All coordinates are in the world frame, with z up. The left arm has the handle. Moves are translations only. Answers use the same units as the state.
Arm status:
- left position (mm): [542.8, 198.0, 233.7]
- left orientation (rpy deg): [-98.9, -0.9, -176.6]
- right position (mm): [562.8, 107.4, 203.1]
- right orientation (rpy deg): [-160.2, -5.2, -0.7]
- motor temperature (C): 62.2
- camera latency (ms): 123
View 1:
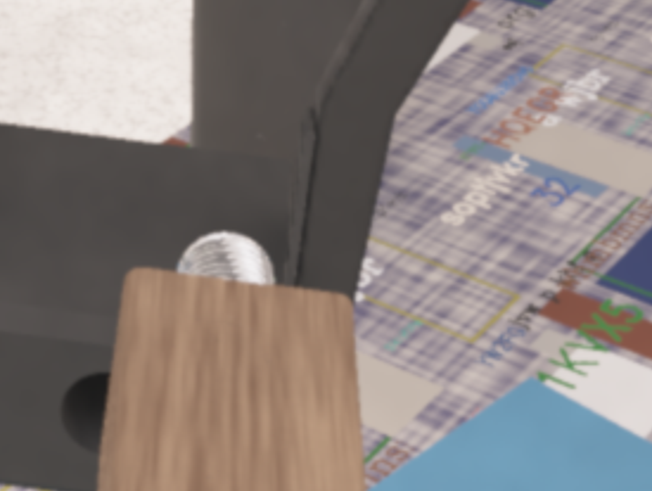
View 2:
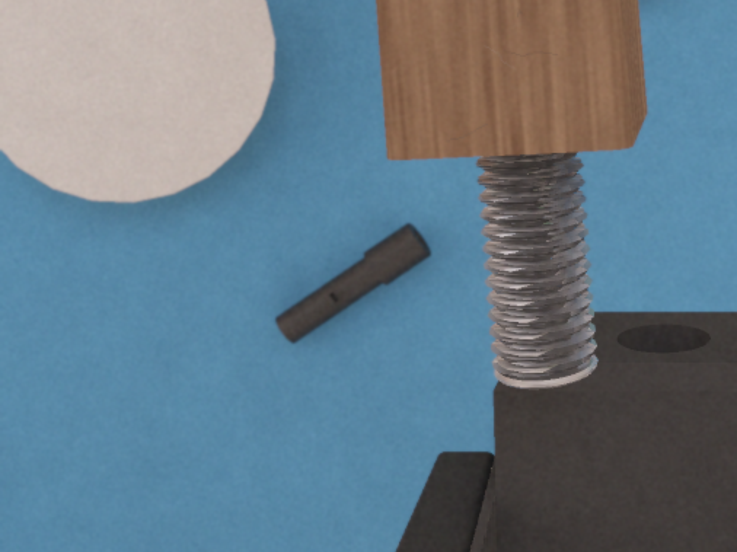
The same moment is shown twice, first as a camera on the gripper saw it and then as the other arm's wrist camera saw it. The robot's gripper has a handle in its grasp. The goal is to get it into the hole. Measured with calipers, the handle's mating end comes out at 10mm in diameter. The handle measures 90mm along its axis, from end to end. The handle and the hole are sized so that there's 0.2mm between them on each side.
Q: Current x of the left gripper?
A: 542.8
